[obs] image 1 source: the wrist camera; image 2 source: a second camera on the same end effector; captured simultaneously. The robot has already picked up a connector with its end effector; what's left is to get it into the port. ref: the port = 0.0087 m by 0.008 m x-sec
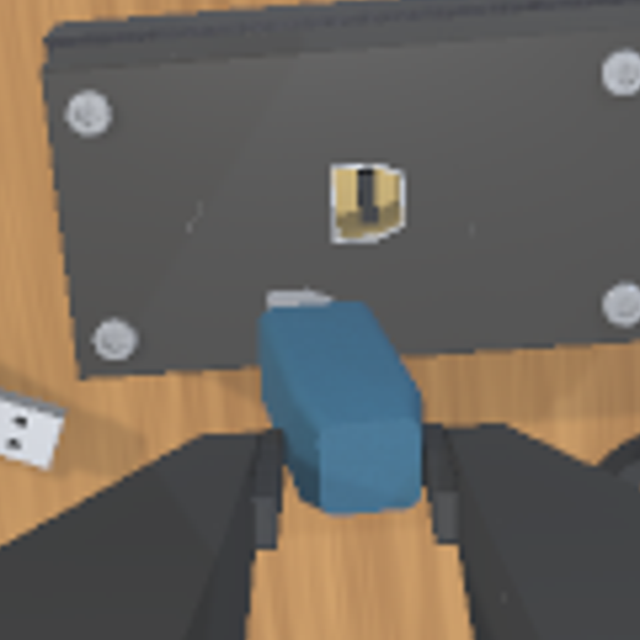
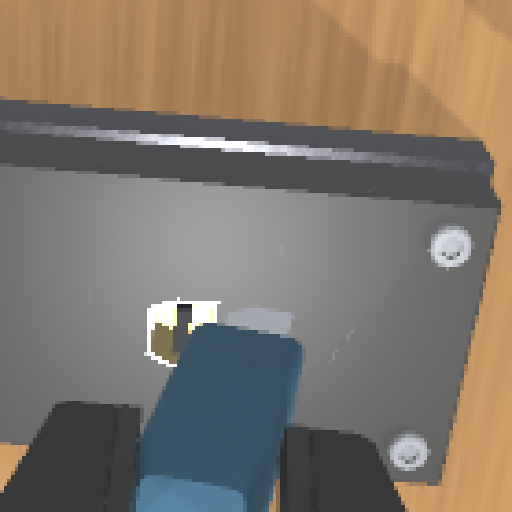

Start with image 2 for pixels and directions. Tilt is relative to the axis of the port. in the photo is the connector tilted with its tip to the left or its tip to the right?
right

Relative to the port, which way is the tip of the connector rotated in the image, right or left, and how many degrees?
Right, 8 degrees

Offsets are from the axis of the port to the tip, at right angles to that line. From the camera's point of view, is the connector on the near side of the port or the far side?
The near side.

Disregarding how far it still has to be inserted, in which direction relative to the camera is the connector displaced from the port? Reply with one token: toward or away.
toward

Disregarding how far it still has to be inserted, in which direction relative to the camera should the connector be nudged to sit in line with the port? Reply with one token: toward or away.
away

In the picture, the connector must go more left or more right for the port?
More left

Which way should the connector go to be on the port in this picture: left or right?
left

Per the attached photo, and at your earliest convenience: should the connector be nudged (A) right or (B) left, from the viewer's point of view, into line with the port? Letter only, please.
B
